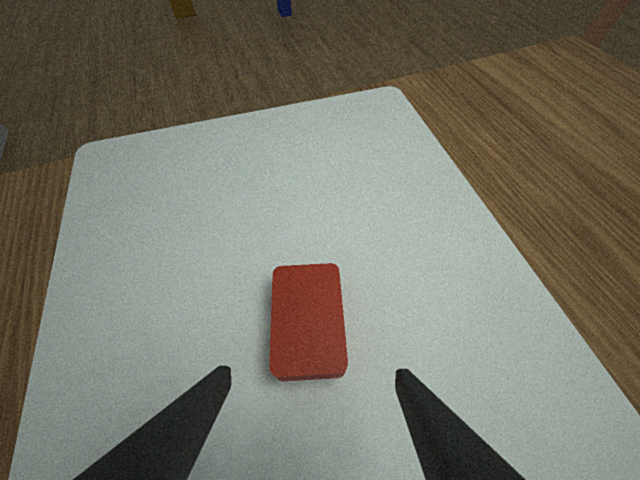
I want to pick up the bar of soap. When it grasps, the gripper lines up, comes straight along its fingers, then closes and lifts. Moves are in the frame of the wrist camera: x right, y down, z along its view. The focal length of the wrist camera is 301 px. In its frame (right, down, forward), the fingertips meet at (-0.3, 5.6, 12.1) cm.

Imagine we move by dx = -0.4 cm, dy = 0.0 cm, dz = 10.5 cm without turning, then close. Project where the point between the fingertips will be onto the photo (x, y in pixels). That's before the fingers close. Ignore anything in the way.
(310, 314)

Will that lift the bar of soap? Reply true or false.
true

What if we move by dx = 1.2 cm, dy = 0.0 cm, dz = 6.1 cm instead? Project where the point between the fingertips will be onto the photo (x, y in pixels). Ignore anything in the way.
(335, 332)

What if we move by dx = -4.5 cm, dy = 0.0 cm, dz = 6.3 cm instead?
(242, 330)

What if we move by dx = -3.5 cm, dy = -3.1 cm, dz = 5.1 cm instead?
(253, 282)
